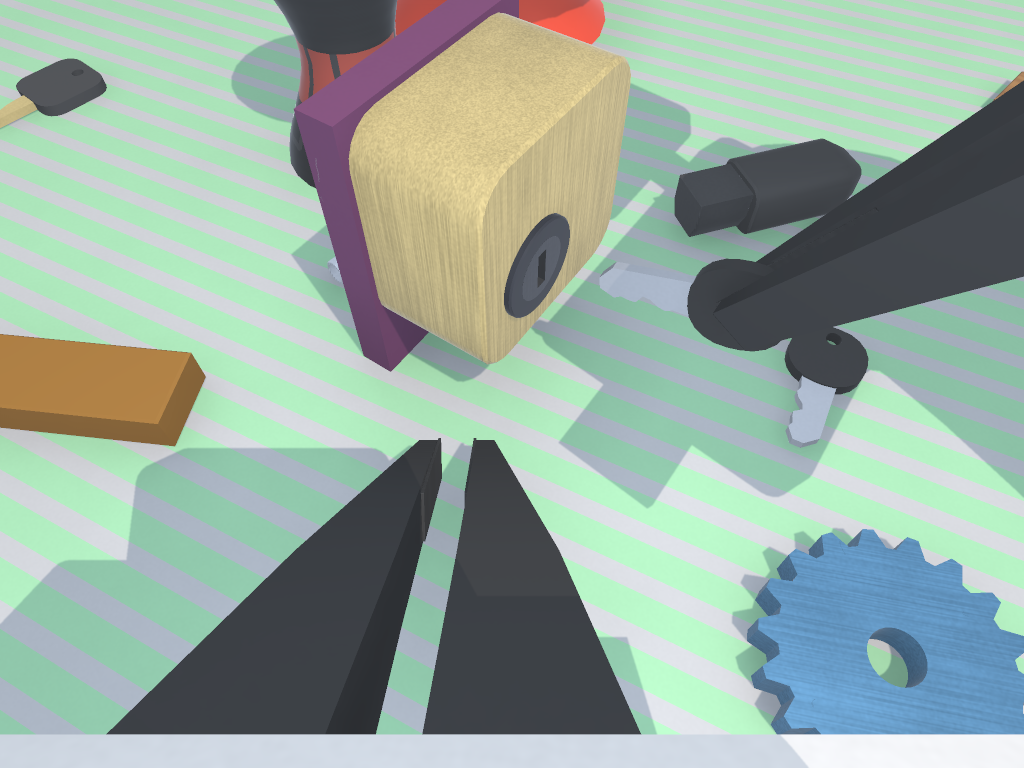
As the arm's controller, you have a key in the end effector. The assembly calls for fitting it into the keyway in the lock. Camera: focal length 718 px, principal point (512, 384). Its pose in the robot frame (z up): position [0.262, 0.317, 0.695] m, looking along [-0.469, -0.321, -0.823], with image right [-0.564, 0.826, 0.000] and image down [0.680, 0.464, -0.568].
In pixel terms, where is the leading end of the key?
(601, 279)
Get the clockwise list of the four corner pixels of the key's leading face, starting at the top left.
(603, 271), (603, 281), (599, 287), (599, 277)
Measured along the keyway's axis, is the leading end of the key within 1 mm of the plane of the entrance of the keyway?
no
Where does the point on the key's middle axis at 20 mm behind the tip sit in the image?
(697, 298)
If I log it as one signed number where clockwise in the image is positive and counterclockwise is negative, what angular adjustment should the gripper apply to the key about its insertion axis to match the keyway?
-5°
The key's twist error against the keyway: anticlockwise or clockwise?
The twist error is clockwise.
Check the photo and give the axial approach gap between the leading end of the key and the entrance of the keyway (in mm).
12.4 mm
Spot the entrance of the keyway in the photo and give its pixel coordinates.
(541, 268)
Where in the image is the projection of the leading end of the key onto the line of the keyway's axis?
(592, 293)
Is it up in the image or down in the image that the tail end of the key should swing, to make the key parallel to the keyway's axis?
down
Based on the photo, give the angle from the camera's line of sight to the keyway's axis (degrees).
69°
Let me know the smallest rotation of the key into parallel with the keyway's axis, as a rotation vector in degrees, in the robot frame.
[-11, 0, -8]
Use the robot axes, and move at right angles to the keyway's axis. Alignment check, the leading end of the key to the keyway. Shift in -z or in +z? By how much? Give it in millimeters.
-z, 1.2 mm
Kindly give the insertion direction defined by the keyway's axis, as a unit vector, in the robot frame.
[0.00, -1.00, 0.00]
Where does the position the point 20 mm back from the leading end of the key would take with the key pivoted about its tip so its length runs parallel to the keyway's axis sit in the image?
(689, 321)
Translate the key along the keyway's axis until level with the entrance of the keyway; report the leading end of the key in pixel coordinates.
(550, 255)
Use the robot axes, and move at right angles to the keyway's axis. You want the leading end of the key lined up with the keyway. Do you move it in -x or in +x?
+x
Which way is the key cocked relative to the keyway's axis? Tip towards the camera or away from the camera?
away
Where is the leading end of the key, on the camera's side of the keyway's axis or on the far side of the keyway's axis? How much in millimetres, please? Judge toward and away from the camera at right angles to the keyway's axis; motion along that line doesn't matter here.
far side, 1.3 mm
